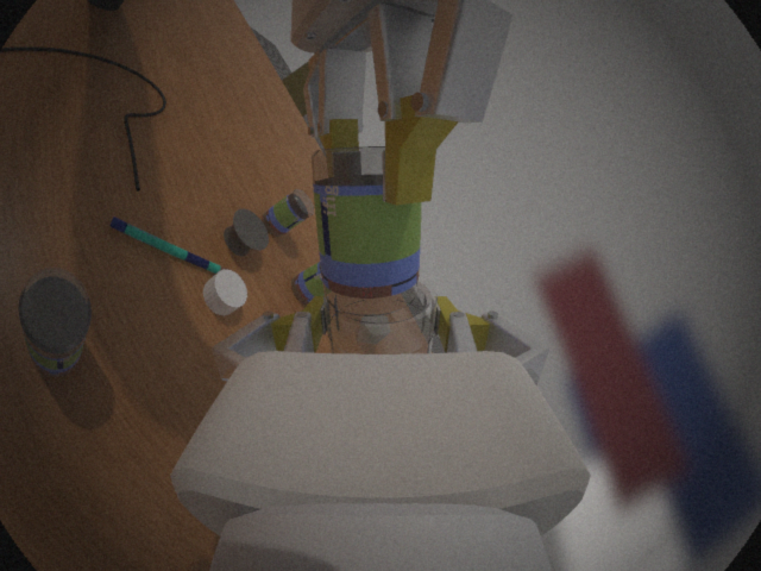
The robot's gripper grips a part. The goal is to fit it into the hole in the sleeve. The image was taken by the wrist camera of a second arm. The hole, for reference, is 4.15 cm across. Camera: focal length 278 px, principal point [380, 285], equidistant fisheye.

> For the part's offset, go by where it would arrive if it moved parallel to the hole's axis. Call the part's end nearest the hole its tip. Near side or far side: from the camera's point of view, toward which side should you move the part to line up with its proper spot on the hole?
Far side
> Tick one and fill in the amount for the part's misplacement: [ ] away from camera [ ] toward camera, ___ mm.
Toward camera, 3 mm
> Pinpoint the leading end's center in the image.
[371, 292]
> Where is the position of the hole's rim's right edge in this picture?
[426, 293]
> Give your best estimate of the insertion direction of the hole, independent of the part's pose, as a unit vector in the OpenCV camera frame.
[0.00, 0.89, 0.45]
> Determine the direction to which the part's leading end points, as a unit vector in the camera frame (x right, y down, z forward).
[0.02, 0.88, 0.47]
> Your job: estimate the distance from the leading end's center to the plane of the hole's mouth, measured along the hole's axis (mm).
2 mm
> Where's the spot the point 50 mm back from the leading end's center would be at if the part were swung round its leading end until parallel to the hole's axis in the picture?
[369, 172]
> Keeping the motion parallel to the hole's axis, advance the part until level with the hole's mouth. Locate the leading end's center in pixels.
[371, 297]
